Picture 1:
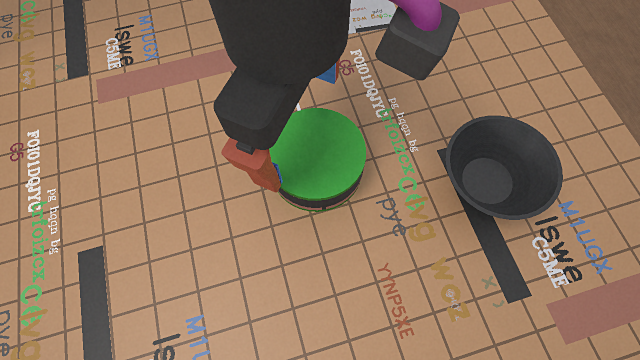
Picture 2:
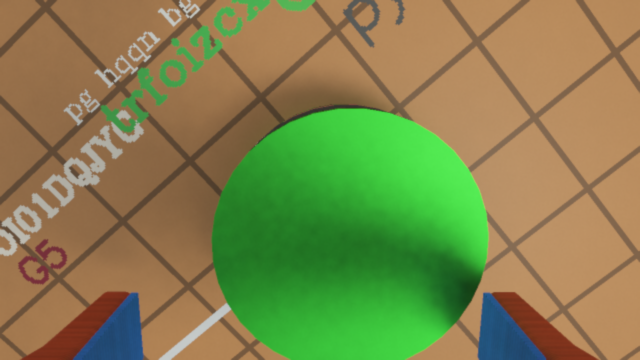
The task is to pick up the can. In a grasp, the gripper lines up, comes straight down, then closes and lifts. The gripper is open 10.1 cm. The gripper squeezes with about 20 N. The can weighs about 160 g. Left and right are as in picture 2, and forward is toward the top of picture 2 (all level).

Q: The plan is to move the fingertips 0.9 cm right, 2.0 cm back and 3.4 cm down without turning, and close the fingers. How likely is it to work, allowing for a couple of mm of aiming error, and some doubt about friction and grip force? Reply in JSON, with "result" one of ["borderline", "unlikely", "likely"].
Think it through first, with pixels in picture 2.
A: Open fingertips: [203, 325] and [466, 324]
Their height above the table: 0.9 cm
Way in: clear.
The fingers overlap it by 2.6 cm from their tips.
They meet a corner or a slope.
That's too steep for friction to hold.
Answer: {"result": "unlikely"}
